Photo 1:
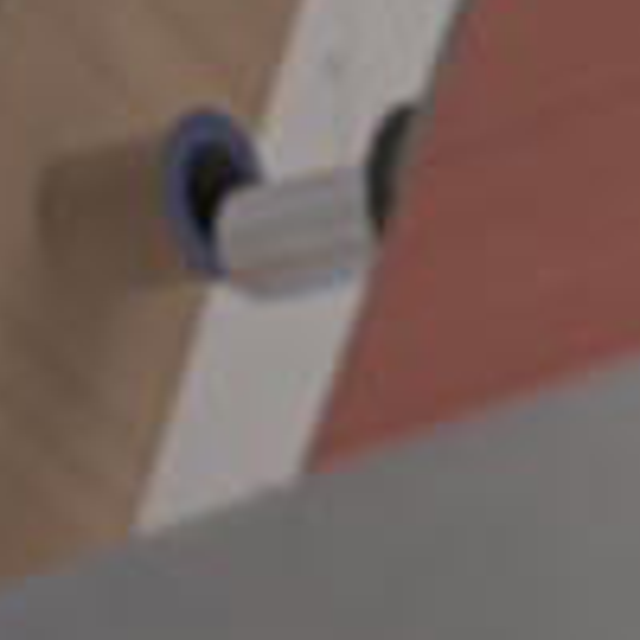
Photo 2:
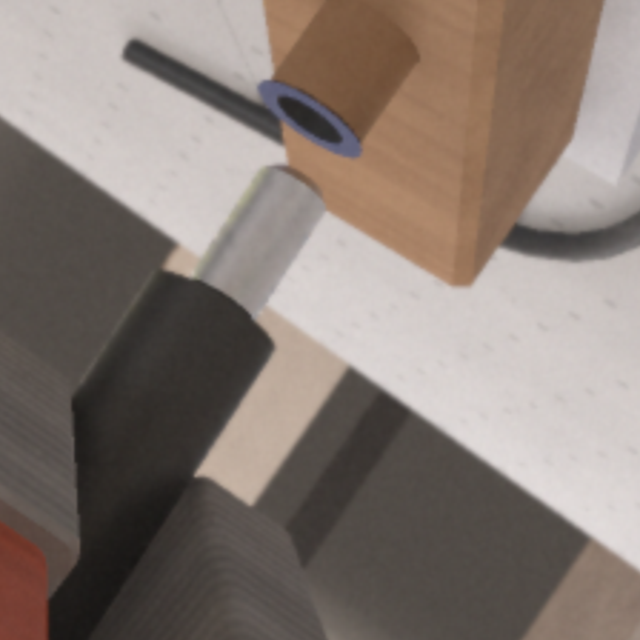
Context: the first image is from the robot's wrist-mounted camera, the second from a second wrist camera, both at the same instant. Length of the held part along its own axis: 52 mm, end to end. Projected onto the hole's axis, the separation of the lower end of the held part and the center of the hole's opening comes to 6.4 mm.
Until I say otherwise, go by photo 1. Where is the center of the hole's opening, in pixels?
(216, 195)
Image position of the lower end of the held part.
(241, 248)
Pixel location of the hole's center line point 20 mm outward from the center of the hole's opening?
(555, 118)
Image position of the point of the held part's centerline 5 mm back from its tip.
(326, 229)
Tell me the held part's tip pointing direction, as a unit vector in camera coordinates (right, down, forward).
[-0.87, 0.22, 0.44]
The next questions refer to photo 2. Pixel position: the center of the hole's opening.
(309, 119)
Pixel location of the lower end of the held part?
(298, 180)
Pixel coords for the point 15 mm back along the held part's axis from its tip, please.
(182, 359)
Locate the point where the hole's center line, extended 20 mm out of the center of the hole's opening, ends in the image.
(155, 340)
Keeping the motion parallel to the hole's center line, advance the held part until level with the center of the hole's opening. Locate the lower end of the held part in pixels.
(351, 105)
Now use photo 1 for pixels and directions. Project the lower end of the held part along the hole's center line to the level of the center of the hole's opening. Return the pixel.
(132, 272)
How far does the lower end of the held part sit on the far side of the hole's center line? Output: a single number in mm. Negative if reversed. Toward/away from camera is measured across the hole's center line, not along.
-8.1
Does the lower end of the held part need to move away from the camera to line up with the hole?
yes
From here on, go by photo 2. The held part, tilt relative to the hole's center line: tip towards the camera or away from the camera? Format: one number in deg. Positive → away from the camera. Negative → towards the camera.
2
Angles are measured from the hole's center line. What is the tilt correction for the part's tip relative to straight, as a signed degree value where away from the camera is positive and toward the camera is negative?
-2°
